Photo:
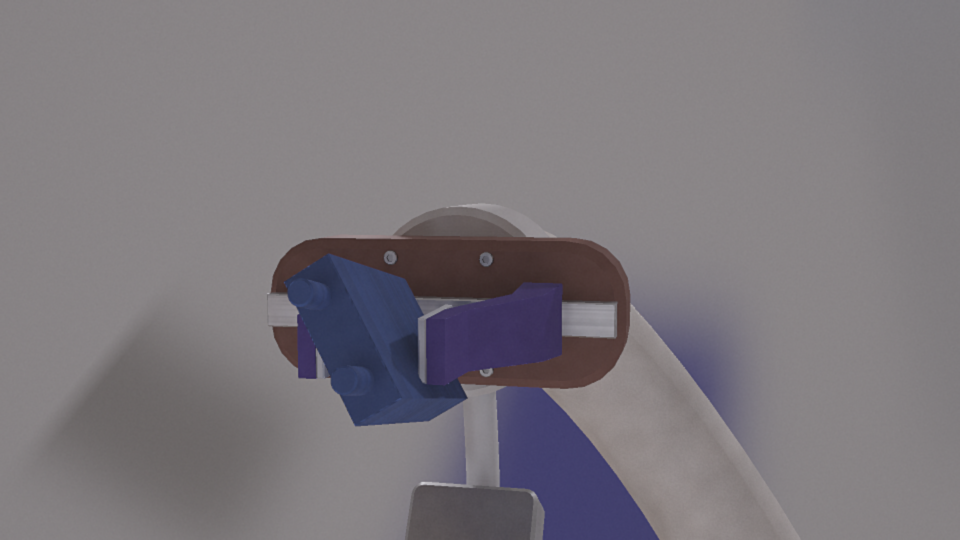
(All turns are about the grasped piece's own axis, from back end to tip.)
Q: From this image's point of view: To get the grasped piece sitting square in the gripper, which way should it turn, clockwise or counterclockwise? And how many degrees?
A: 32 degrees clockwise

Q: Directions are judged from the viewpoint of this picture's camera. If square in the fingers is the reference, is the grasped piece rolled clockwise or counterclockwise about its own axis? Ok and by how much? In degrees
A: 32 degrees counterclockwise

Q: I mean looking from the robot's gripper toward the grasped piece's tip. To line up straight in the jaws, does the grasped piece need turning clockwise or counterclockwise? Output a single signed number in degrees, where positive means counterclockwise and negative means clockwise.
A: 32

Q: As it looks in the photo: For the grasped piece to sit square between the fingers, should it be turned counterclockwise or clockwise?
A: clockwise
